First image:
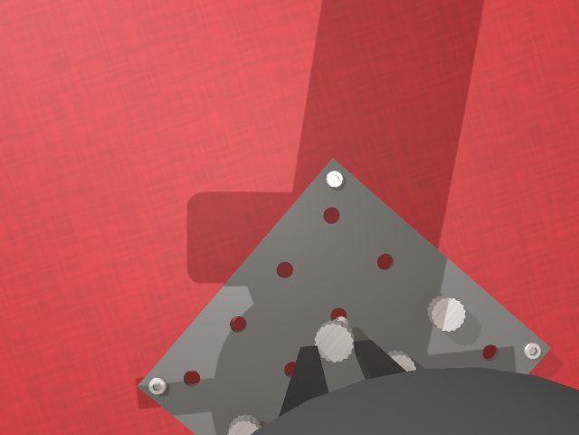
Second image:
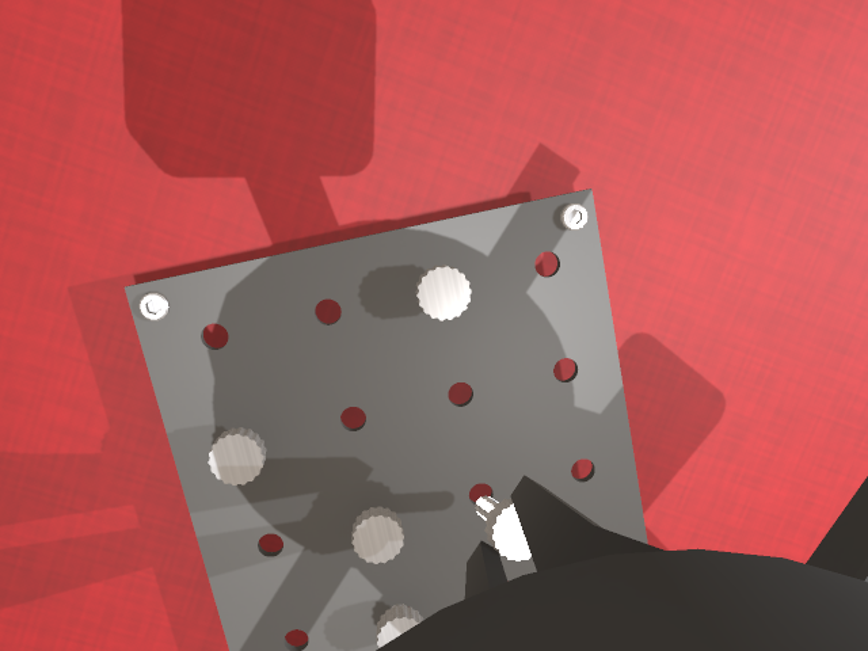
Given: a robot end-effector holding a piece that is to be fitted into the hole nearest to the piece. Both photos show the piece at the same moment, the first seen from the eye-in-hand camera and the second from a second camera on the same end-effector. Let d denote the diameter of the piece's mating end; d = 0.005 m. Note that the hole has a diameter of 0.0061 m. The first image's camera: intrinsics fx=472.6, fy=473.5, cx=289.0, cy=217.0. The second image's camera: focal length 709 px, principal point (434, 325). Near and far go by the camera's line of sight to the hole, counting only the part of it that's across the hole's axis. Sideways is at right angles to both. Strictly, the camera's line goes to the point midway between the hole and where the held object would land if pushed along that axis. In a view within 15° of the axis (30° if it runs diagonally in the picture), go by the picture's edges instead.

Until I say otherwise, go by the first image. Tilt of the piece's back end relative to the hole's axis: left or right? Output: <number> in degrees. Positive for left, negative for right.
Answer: 12
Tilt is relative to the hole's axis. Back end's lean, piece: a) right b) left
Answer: b
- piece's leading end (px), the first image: (341, 323)
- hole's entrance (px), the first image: (338, 316)
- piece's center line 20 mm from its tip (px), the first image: (335, 339)
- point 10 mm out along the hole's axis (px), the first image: (342, 323)
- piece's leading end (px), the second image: (484, 506)
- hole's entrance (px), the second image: (481, 494)
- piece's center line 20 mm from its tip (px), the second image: (514, 527)
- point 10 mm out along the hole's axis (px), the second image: (488, 512)
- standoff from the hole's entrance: 7.6 mm
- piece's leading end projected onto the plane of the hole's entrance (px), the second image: (479, 493)
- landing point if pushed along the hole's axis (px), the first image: (338, 317)
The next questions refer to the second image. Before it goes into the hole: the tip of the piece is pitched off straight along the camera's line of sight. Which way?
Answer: Away from the lens
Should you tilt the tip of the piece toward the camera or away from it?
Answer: toward
